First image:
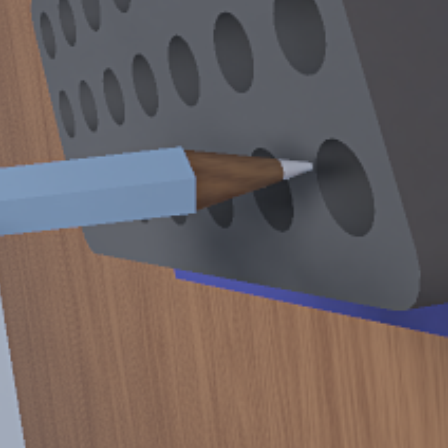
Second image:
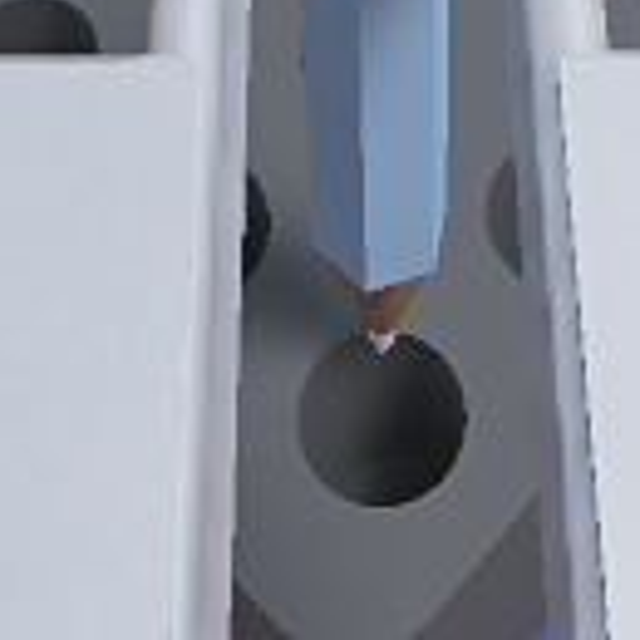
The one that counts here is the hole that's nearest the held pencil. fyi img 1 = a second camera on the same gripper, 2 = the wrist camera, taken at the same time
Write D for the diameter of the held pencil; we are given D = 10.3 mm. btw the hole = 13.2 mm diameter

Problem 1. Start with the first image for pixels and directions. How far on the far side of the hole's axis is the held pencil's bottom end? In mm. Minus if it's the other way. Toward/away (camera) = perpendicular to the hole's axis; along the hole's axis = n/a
2.7

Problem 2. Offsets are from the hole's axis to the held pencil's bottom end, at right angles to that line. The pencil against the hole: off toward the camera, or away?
away

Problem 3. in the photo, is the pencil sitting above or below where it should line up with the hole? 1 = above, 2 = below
1
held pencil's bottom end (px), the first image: [310, 166]
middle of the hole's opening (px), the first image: [343, 187]
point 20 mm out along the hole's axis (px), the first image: [192, 215]
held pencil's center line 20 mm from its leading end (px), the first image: [161, 183]
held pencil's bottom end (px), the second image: [382, 344]
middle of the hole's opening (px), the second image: [381, 416]
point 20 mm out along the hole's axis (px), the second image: [364, 291]
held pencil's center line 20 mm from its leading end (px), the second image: [379, 205]
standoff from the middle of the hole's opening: 2.0 mm
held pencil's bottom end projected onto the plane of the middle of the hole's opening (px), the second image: [384, 356]
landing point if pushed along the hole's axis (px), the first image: [325, 163]

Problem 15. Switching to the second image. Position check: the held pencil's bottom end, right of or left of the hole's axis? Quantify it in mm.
right, 0.8 mm

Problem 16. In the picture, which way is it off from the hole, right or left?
right
